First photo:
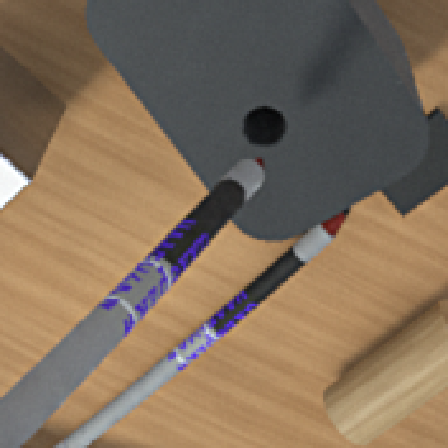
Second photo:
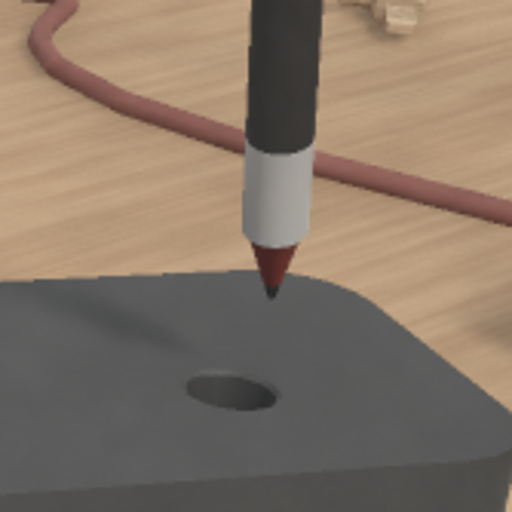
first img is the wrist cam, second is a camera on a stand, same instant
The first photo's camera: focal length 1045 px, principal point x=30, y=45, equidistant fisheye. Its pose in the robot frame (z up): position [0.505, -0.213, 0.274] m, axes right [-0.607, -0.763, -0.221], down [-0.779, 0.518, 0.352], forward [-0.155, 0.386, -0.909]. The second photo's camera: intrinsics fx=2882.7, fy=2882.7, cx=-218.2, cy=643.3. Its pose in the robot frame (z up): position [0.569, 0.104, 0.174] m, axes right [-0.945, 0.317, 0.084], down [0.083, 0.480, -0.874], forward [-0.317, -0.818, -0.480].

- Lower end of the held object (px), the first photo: x=262, y=159
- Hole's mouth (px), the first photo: x=264, y=127
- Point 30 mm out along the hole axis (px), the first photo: x=261, y=187
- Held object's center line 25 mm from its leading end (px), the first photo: x=223, y=201
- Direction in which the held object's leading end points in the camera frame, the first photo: [0.51, -0.26, 0.82]
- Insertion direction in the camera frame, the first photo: [0.22, -0.35, 0.91]
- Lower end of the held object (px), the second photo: x=271, y=297
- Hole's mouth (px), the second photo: x=230, y=389
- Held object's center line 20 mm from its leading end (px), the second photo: x=279, y=142
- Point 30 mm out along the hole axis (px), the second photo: x=276, y=126
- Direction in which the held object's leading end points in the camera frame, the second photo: [0.08, 0.71, 0.70]
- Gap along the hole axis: 11.4 mm
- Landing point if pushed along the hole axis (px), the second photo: x=254, y=394
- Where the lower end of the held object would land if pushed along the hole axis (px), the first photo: x=263, y=137
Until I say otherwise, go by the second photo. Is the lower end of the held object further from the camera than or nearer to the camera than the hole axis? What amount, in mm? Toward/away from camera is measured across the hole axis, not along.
0.4 mm nearer
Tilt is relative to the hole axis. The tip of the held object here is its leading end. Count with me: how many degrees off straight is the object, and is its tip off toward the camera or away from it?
17.3 degrees, away from the camera.
